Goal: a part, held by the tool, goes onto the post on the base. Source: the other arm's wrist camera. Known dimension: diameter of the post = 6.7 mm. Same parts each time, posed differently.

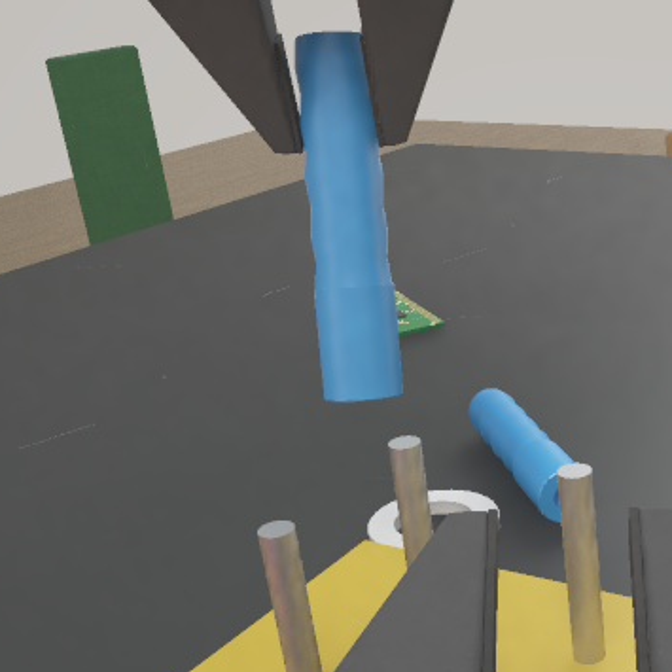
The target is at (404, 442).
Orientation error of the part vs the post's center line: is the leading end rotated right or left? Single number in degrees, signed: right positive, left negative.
-3
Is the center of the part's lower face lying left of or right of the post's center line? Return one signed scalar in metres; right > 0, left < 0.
-0.0067
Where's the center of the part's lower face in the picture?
(364, 397)
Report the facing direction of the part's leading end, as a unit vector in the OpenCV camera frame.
[0.06, 0.98, 0.16]

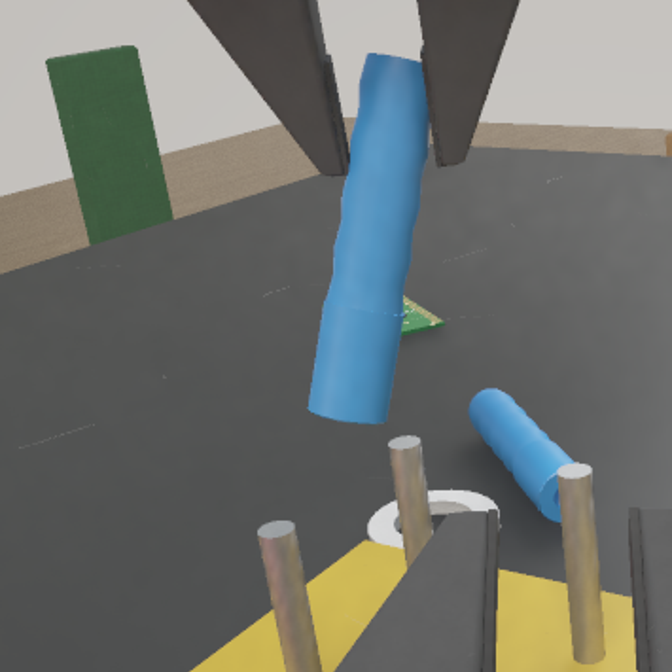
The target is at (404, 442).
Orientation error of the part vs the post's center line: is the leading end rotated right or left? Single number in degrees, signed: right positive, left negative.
-17
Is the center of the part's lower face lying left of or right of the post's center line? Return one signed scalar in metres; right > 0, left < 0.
-0.0105
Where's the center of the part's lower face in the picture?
(347, 415)
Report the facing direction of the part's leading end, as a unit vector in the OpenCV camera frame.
[-0.19, 0.97, 0.17]

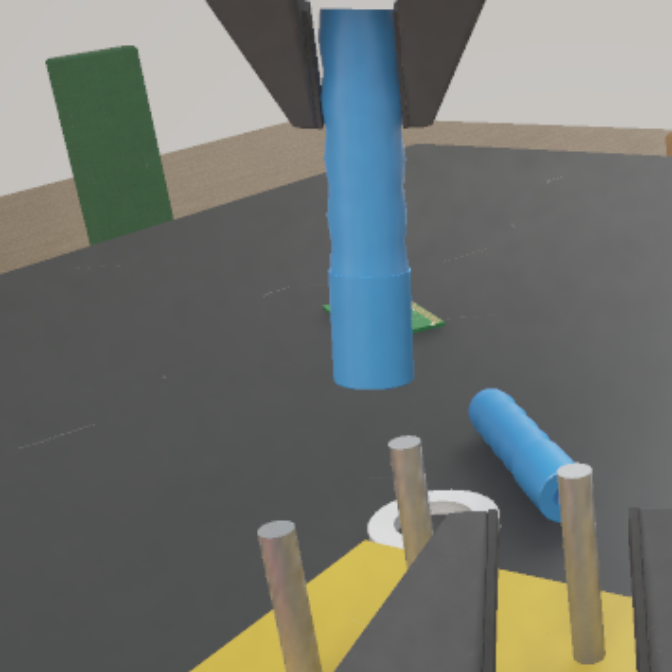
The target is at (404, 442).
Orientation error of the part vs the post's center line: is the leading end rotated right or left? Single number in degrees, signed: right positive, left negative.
-6
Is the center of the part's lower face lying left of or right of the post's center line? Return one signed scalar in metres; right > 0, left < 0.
-0.0042
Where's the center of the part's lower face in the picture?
(373, 379)
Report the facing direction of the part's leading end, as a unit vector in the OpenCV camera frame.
[-0.02, 0.94, 0.33]

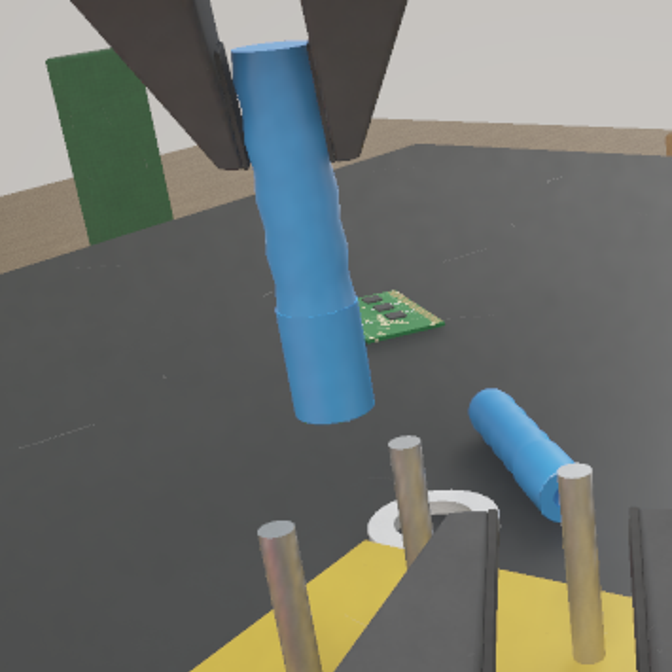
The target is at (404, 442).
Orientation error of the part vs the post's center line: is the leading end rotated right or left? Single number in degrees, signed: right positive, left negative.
1
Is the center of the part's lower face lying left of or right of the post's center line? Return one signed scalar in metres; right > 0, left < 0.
-0.0126
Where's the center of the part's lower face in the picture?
(335, 409)
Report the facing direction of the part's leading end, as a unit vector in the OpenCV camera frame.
[0.08, 0.90, 0.42]

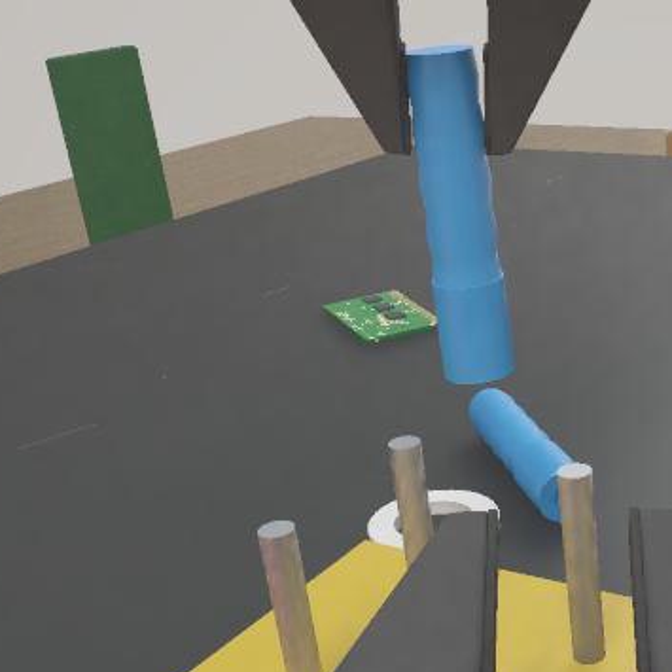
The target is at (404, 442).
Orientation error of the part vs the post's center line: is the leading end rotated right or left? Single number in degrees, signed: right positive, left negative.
1
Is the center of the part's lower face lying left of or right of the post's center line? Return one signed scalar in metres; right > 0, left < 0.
0.0178
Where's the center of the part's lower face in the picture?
(479, 372)
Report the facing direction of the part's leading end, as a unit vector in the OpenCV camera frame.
[0.08, 0.90, 0.42]

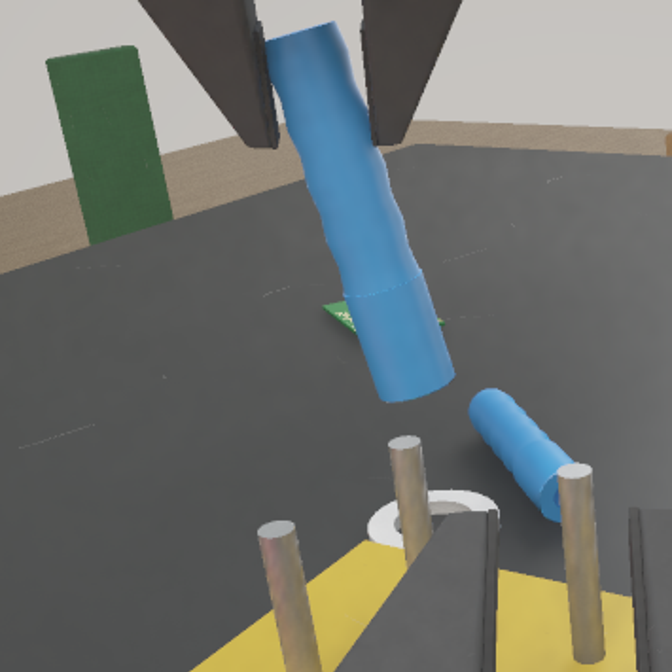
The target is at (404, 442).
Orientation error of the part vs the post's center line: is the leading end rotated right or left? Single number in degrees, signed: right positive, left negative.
10
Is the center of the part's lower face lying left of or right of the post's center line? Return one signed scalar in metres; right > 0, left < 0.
0.0042
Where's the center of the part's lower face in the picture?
(417, 386)
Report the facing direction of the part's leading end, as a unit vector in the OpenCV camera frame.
[0.26, 0.89, 0.38]

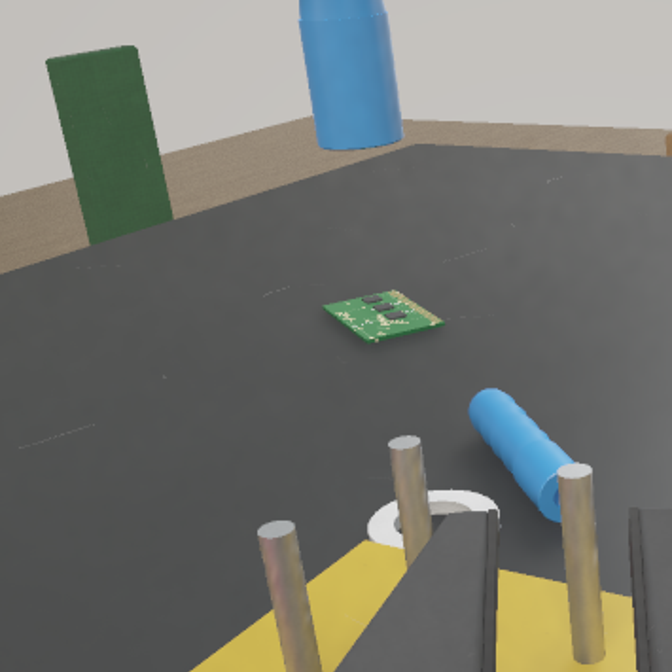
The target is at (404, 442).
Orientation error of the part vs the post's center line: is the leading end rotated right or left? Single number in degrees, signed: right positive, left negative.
0
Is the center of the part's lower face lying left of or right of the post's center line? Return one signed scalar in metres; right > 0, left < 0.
0.0000
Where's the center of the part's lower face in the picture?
(361, 142)
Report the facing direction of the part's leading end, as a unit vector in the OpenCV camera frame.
[0.07, 0.91, 0.42]

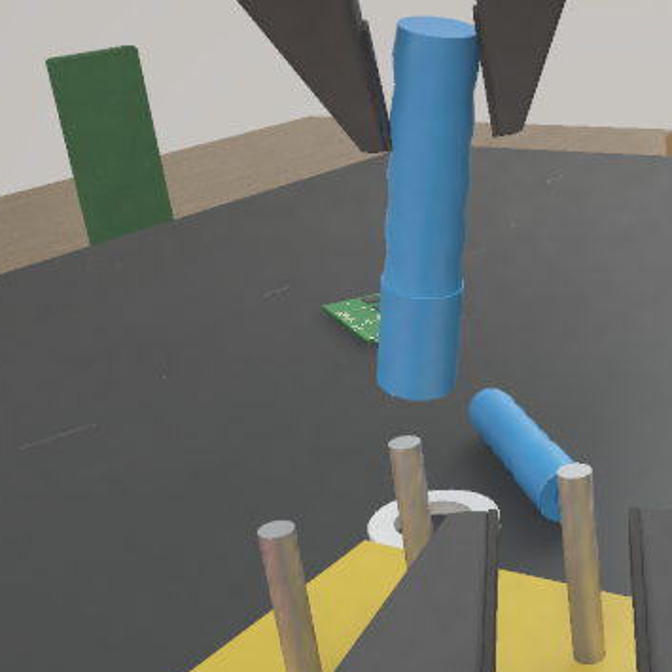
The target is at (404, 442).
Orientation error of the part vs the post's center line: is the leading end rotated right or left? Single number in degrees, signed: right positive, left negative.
-10
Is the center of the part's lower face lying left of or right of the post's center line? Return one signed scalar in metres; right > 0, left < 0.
0.0041
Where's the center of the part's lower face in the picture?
(416, 381)
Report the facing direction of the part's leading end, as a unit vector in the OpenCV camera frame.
[-0.12, 0.84, 0.53]
